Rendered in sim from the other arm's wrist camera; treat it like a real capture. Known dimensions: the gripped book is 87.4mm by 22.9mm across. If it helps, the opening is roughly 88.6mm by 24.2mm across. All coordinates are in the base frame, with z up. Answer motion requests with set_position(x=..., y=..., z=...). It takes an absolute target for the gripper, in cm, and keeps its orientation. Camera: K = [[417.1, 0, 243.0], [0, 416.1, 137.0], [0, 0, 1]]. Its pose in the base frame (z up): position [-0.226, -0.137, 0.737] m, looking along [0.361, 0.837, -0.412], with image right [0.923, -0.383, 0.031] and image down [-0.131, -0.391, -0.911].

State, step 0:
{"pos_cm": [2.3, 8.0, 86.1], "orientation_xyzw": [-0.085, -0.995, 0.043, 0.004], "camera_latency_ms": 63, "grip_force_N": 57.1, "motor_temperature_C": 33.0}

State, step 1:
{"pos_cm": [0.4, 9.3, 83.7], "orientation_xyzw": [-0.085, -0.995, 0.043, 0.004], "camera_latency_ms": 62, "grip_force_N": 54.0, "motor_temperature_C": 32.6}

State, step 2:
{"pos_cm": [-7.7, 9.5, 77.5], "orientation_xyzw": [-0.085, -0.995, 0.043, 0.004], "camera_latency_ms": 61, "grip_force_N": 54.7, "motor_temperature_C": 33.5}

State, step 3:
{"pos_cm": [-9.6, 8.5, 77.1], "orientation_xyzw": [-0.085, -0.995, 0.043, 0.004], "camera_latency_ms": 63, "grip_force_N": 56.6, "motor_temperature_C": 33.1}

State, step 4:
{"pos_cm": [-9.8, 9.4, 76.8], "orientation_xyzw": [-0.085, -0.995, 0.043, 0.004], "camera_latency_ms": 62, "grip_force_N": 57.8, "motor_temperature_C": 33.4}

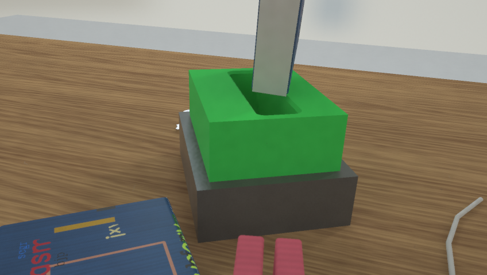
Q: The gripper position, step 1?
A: [0.4, 9.3, 83.7]

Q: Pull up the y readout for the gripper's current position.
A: 9.4 cm

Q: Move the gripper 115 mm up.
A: set_position(x=-9.8, y=9.4, z=88.3)
